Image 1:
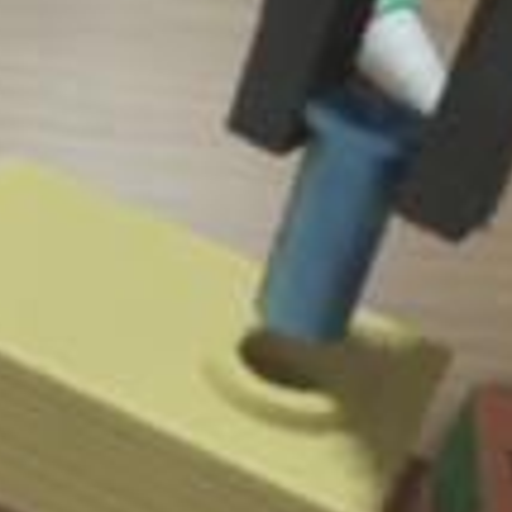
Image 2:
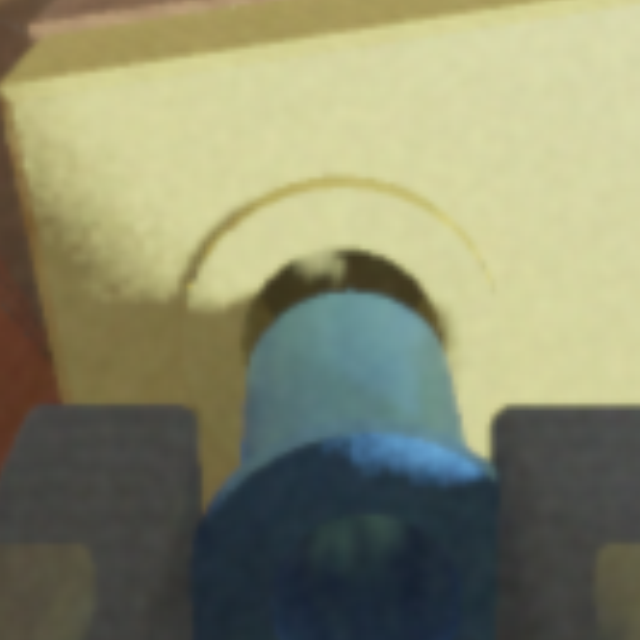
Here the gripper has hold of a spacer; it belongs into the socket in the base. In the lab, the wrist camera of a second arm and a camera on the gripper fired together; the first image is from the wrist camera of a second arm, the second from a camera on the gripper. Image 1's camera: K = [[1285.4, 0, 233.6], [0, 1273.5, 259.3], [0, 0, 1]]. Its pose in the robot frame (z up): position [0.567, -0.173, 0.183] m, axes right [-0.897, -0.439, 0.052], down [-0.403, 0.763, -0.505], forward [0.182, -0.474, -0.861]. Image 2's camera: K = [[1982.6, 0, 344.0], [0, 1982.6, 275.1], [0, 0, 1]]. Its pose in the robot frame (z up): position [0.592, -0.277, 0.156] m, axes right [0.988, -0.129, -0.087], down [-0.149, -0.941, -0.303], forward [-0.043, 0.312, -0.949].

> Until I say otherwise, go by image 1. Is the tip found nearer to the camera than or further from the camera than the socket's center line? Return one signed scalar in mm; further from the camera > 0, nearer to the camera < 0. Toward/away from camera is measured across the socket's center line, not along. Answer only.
0.9

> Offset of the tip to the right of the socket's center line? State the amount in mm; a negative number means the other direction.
-0.2

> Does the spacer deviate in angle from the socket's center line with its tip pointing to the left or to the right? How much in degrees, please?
right, 1°

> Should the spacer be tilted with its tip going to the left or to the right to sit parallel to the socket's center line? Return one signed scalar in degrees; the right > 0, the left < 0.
-1

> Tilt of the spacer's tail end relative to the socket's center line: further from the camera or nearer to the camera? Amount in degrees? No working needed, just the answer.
further, 1°
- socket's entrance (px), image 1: [284, 362]
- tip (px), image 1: [300, 316]
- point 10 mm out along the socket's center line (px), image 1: [309, 297]
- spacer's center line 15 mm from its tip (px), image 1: [337, 211]
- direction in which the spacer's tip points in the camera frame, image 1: [-0.27, 0.86, 0.43]
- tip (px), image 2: [348, 391]
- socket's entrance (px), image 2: [341, 344]
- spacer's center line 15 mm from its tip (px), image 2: [357, 490]
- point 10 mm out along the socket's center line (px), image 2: [341, 397]
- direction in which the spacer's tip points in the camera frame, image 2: [-0.03, -0.29, 0.96]
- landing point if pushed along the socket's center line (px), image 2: [348, 356]
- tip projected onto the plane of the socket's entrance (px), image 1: [284, 358]
